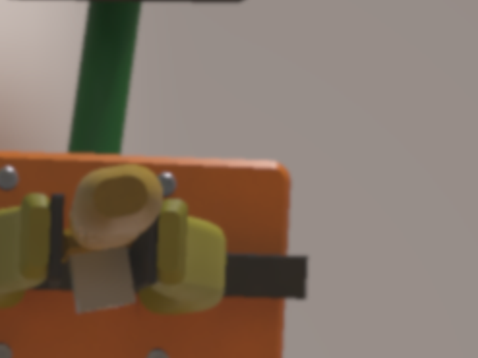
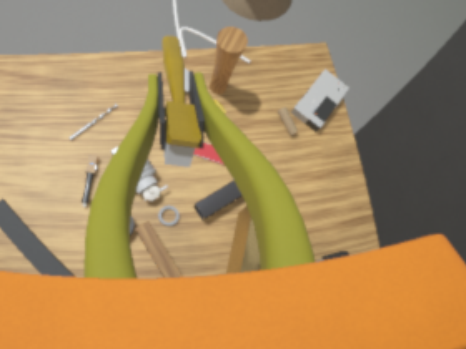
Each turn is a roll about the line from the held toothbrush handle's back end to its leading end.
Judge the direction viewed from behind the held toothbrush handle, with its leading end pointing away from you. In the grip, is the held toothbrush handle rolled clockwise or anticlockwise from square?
clockwise
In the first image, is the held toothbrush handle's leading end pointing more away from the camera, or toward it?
toward
